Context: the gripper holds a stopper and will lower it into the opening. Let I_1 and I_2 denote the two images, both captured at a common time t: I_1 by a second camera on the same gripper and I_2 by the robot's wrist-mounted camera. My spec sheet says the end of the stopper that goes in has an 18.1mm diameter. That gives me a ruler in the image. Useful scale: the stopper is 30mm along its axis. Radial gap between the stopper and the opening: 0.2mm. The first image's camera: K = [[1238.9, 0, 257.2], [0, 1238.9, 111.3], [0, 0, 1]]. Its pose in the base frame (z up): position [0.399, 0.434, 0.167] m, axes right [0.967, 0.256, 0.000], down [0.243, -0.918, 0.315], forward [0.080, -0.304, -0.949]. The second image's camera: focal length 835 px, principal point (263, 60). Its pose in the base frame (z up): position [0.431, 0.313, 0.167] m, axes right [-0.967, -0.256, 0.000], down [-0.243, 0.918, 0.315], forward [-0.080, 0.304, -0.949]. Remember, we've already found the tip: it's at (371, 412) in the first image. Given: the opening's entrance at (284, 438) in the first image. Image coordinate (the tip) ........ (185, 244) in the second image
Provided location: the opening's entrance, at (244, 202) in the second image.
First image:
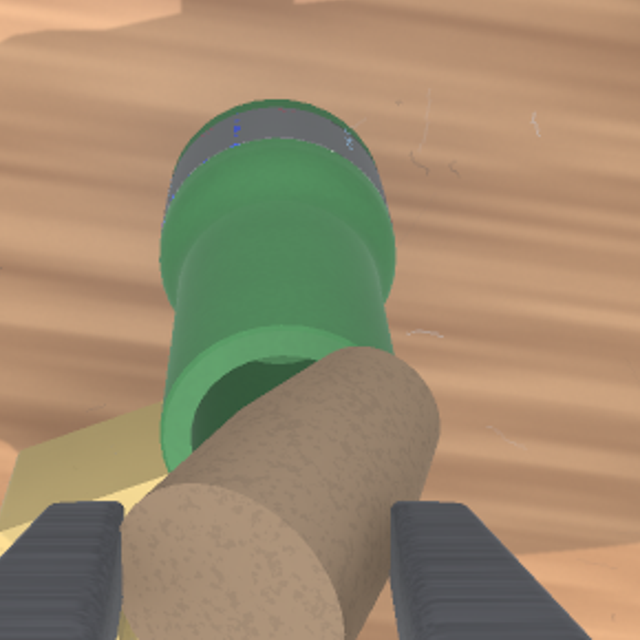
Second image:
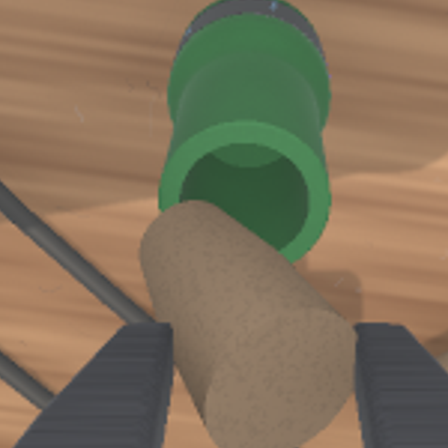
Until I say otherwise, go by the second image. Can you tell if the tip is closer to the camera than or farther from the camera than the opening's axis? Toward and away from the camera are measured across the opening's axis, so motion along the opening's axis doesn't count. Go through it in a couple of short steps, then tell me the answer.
The second image: tip at (185, 244), opening at (244, 202)
The first image: tip at (371, 412), opening at (284, 438)
Let g be the gap along the axis, d the offset away from the second image's camera, and s the offset to the right in the second image
s ≈ -7.6 mm
In the second image it looks 6.1 mm out along the axis: 0.47 g + 0.88 d + 0.06 s = 6.1
In the first image it looks -2.1 mm out along the axis: 0.55 g - 0.83 d - 0.13 s = -2.1
Solving: g = 3.1 mm, d = 5.8 mm
So: Farther
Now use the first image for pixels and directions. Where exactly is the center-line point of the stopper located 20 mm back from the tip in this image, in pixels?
(283, 525)
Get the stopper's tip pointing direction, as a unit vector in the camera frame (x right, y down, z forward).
[0.44, -0.25, 0.87]
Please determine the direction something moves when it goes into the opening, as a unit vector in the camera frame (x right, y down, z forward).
[0.00, -0.31, 0.95]
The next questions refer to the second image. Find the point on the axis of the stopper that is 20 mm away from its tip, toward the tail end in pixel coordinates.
(245, 329)
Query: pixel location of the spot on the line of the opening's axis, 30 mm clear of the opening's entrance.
(238, 335)
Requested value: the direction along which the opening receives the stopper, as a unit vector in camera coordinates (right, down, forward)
[0.00, -0.31, 0.95]
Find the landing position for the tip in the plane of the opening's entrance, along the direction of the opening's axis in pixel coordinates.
(187, 232)
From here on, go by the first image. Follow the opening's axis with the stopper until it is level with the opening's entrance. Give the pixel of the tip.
(368, 395)
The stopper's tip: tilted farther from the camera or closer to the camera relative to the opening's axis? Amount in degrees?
5 deg farther
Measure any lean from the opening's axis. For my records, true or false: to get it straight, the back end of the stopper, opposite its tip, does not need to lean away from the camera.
False
